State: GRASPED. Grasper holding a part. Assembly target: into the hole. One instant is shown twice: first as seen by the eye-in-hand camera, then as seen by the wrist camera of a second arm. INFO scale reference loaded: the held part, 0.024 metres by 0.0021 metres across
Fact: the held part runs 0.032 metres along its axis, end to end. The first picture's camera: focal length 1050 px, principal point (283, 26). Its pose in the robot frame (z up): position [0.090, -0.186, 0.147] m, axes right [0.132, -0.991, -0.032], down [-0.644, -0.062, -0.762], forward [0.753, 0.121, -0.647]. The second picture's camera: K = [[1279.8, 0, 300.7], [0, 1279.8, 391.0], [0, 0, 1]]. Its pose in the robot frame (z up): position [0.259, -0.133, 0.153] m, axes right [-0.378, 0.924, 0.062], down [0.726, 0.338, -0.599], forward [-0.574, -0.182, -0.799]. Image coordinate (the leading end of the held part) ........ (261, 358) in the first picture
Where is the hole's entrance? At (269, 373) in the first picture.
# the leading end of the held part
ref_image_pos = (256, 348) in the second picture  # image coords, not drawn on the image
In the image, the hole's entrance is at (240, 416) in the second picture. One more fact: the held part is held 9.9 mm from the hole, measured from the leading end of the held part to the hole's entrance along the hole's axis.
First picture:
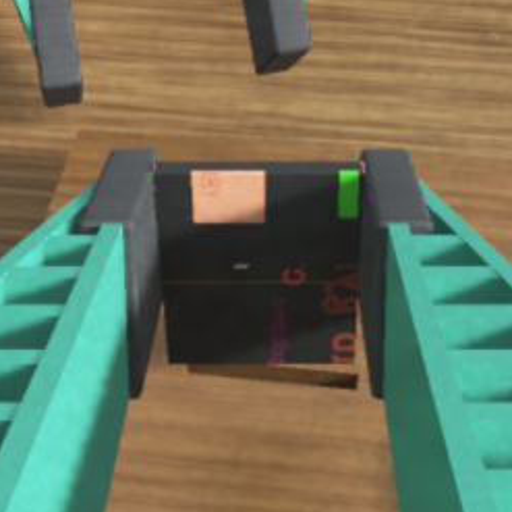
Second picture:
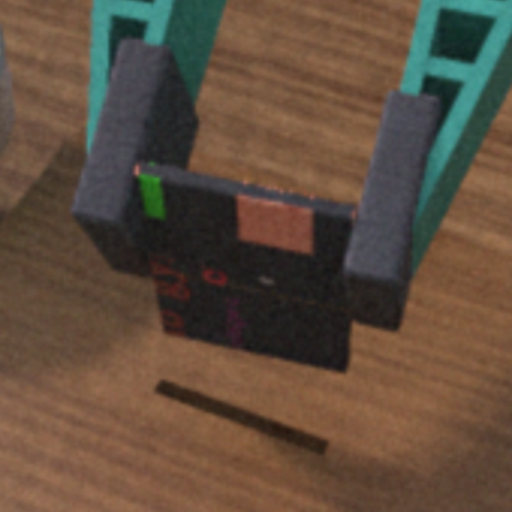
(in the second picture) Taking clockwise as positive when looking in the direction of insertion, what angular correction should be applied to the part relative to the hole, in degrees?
8°

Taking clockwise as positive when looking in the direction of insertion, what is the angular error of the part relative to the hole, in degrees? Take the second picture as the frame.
-8°

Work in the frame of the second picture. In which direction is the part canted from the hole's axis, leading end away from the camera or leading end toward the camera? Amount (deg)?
away, 7°

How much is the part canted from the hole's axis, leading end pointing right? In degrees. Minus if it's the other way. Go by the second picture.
4

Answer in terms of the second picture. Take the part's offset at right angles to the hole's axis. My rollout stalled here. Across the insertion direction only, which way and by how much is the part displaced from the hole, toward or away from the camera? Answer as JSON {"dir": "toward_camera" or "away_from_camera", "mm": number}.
{"dir": "away_from_camera", "mm": 4}

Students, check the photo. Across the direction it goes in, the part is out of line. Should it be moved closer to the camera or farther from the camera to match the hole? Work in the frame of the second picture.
Closer
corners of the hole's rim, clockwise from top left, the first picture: (185, 356), (358, 374), (357, 390), (181, 372)
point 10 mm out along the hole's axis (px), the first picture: (266, 331)
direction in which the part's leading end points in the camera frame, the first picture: [0.00, 0.85, 0.53]
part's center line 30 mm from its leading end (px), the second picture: (246, 201)
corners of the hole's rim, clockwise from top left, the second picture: (161, 378), (330, 441), (323, 455), (152, 392)
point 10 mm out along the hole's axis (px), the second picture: (242, 369)
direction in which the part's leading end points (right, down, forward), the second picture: [0.01, 0.49, 0.87]
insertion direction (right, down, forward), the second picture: [-0.06, 0.60, 0.80]
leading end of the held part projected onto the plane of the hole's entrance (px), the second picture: (253, 394)
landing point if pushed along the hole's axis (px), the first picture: (264, 399)

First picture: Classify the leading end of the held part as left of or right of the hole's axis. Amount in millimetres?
left, 1 mm

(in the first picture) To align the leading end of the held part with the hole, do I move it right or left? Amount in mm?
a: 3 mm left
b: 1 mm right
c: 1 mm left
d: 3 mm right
b
